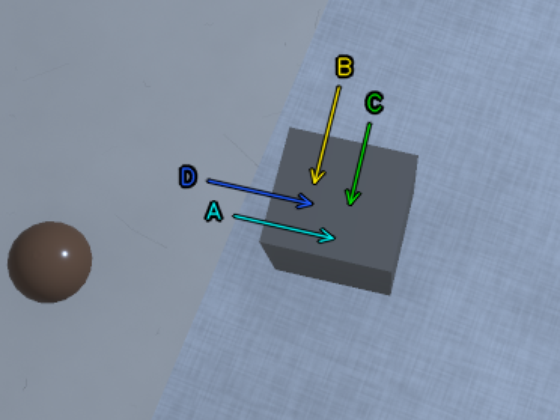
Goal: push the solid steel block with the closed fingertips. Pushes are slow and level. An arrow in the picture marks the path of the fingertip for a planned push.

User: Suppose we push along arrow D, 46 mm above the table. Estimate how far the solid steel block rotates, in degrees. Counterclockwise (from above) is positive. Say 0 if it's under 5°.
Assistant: 0
